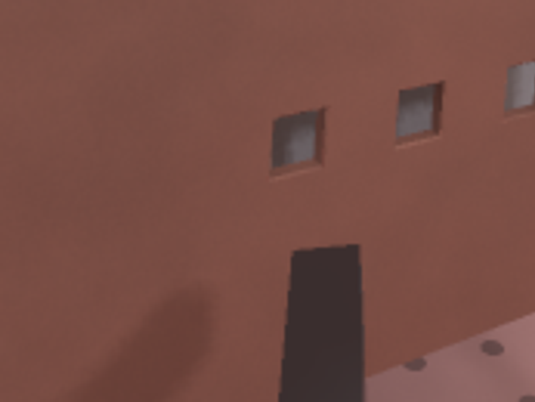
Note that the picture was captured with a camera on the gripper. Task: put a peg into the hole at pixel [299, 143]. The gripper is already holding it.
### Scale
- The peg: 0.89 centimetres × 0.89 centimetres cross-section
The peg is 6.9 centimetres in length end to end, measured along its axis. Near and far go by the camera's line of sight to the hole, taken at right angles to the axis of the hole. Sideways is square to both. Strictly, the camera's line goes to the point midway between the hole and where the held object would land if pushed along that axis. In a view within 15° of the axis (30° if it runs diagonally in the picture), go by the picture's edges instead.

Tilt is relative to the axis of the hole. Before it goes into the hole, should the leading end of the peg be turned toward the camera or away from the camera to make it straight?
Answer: toward

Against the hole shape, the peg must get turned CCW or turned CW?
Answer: CW

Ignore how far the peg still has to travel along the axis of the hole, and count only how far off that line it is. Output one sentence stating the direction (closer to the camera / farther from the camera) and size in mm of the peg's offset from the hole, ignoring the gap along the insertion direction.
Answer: The peg is 5 mm closer to the camera.

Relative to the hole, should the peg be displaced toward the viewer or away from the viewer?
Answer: Away from the viewer

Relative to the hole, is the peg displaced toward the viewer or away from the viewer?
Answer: Toward the viewer

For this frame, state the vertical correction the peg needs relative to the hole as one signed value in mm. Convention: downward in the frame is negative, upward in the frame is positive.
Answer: +11 mm

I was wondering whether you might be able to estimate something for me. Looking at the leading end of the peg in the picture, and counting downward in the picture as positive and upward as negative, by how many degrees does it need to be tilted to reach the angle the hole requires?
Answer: +19°

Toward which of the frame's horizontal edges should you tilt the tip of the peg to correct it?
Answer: Toward the bottom edge

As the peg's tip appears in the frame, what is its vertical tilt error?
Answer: Tip tilted up
